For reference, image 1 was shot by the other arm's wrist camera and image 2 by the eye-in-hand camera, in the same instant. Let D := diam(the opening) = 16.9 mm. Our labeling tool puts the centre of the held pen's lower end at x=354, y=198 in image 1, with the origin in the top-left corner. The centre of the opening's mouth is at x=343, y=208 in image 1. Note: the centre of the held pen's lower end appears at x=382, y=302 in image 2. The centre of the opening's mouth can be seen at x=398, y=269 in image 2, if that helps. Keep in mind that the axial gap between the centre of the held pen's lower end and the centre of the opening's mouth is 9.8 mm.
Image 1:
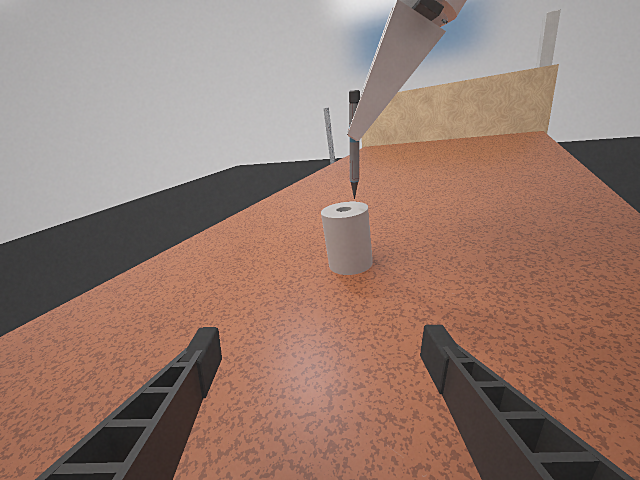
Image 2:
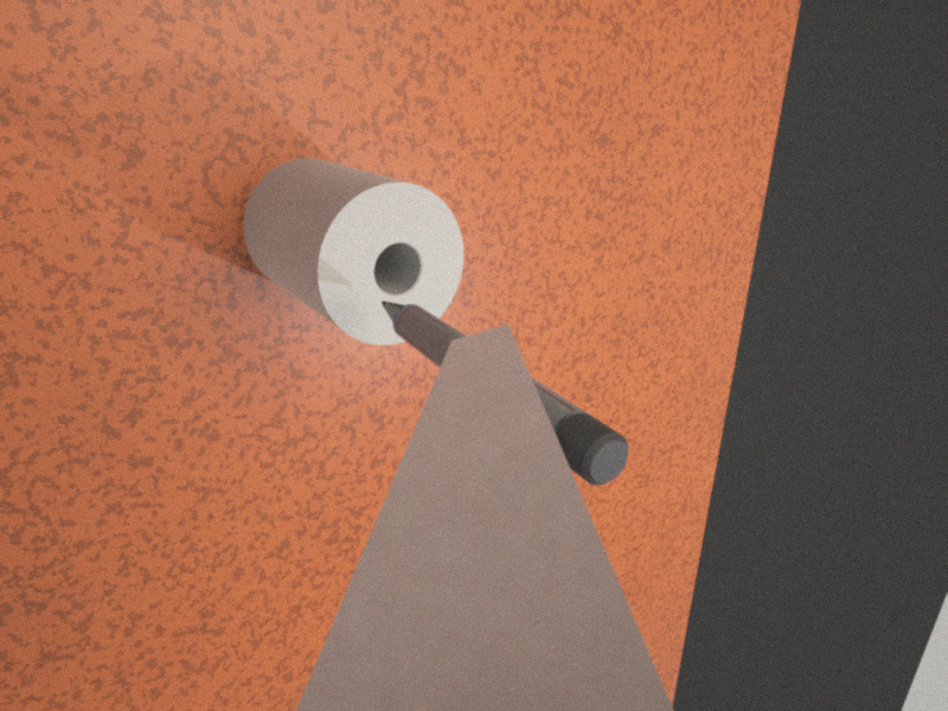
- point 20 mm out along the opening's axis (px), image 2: x=431, y=285
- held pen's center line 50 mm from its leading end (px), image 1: x=354, y=152
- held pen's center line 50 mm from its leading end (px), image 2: x=459, y=356
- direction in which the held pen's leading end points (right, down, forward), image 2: [-0.48, -0.32, 0.81]
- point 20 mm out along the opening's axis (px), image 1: x=341, y=191

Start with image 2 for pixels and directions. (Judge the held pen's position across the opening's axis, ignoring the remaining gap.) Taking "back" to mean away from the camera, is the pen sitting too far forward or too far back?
too far forward

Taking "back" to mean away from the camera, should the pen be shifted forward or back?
back

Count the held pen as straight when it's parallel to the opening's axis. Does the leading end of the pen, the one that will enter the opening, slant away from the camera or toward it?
away
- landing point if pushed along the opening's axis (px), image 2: x=368, y=294
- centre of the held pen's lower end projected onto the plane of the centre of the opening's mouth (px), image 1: x=355, y=207

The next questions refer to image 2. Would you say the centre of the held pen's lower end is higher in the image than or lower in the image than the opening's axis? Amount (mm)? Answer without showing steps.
lower, 11 mm

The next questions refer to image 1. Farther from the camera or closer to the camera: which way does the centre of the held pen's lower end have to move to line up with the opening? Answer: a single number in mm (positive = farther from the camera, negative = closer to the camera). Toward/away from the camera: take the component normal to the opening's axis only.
-1

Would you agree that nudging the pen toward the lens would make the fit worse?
No
